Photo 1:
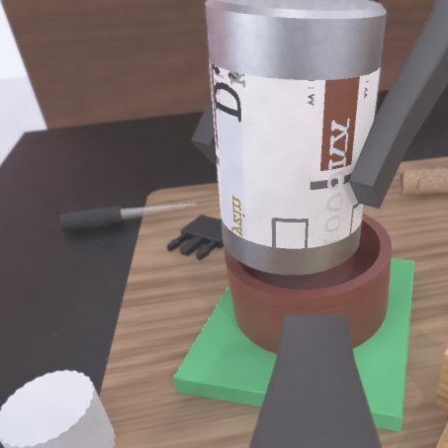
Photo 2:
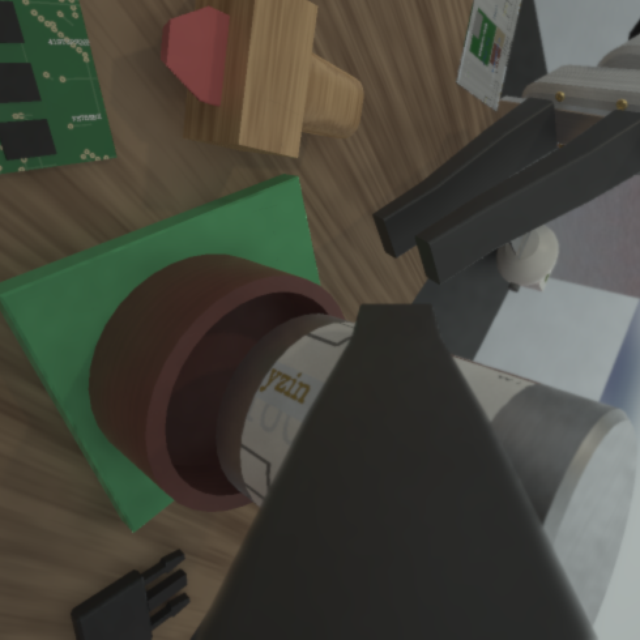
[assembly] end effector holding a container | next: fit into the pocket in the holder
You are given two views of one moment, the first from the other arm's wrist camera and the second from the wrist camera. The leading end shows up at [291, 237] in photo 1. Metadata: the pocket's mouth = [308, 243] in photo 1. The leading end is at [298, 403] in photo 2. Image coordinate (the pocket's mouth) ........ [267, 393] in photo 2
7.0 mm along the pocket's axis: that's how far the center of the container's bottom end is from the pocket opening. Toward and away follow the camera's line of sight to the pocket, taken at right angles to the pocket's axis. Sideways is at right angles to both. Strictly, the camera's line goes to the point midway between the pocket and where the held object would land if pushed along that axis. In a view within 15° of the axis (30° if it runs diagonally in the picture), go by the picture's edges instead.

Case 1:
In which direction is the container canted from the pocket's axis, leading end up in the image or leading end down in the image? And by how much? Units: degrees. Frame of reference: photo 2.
1° down

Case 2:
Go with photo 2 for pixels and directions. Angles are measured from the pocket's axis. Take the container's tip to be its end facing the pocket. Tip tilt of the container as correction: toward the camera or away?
As correction, the tip should be tilted 4° toward the camera.

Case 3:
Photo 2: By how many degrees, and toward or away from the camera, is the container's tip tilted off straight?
4 degrees, away from the camera.

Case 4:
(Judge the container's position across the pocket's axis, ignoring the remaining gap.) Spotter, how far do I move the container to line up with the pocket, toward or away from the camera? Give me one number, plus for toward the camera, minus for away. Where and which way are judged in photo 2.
+8.5 mm

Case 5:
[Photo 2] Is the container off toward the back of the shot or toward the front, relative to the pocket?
Toward the back
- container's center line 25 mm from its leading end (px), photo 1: [292, 188]
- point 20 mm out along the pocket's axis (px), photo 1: [306, 207]
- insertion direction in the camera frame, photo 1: [0.03, 0.84, 0.55]
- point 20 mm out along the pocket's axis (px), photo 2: [308, 416]
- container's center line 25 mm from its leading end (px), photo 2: [350, 430]
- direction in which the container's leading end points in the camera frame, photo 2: [-0.76, -0.18, 0.63]
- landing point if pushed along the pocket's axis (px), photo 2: [285, 396]
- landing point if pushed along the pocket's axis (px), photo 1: [292, 249]

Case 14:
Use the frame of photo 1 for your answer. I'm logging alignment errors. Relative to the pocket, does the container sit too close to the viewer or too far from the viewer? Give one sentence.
It sits too close to the viewer.

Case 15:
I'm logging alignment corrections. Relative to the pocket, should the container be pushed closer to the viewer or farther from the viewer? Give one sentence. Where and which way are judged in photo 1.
It should be pushed farther from the viewer.
